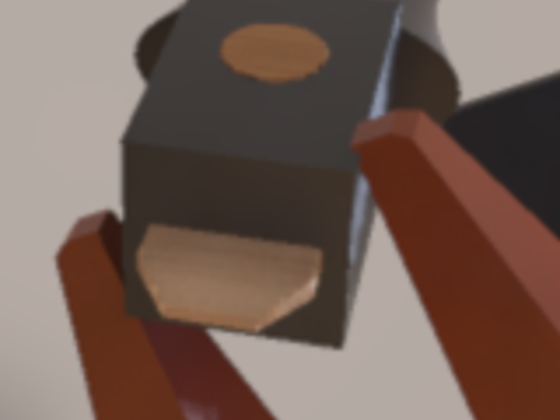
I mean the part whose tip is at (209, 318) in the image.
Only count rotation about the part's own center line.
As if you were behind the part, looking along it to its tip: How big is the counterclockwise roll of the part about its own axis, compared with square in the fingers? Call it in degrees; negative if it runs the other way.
+30
